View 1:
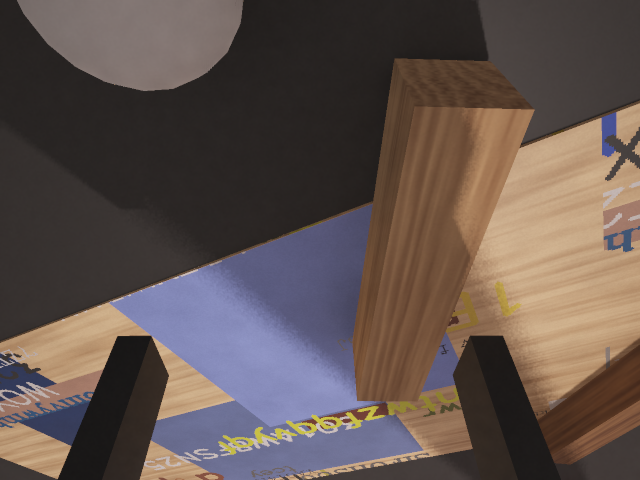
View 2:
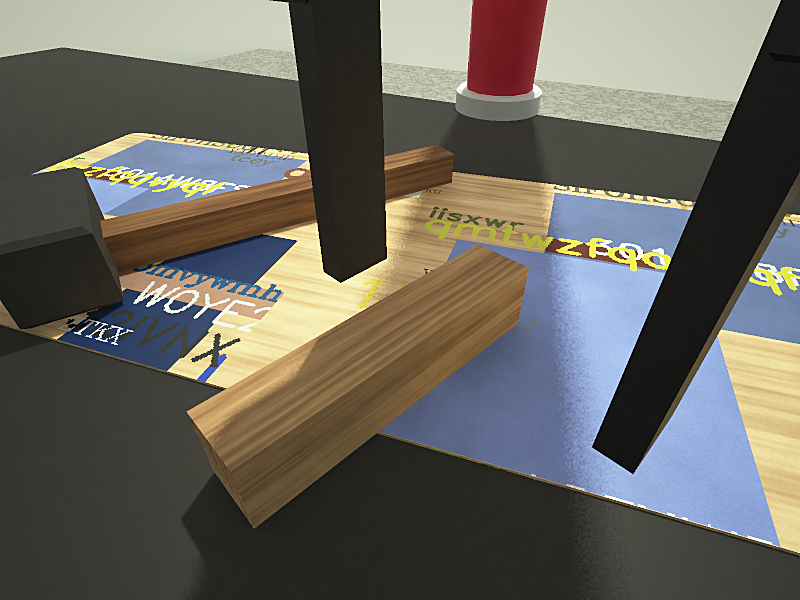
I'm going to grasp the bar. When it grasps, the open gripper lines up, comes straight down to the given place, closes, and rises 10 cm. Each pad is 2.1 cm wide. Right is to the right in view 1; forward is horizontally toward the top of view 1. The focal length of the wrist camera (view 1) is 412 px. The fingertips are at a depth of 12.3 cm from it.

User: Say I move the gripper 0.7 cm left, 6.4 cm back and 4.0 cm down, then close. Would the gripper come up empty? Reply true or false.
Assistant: true

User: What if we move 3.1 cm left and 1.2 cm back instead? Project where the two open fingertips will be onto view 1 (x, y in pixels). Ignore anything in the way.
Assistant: (72, 378) and (355, 377)

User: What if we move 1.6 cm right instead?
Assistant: (215, 355) and (513, 355)
